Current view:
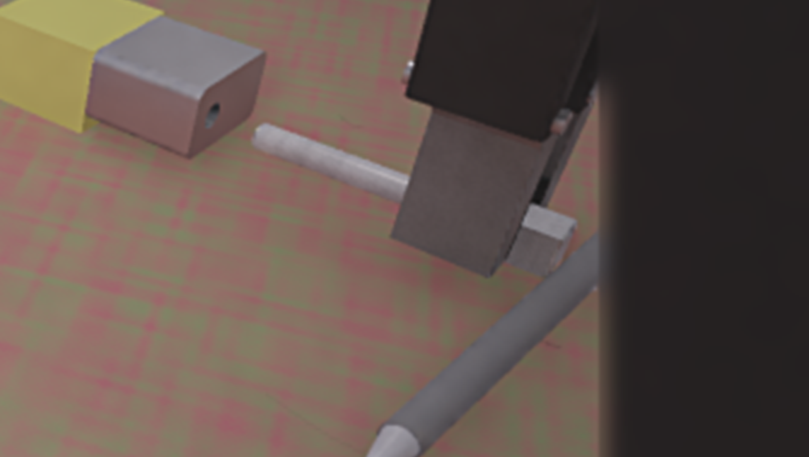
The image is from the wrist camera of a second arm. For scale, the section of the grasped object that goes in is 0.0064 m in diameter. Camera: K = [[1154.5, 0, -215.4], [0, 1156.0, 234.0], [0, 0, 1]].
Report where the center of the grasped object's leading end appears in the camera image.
x=256, y=134
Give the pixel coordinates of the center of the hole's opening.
x=212, y=115
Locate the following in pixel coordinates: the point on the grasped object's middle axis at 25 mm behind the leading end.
x=361, y=174
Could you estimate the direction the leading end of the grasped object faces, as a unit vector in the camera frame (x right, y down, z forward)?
[-0.69, -0.40, 0.60]
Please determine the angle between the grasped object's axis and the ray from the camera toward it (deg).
71
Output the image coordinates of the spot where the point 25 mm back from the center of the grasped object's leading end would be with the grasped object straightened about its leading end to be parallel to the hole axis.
x=361, y=175
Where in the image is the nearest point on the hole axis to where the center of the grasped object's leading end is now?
x=255, y=132
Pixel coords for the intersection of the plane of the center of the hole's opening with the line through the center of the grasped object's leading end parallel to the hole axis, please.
x=213, y=118
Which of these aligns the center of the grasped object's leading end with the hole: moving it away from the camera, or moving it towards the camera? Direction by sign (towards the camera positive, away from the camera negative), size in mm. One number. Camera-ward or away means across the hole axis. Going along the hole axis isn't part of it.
1.5
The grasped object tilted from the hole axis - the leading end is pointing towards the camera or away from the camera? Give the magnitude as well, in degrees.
0°
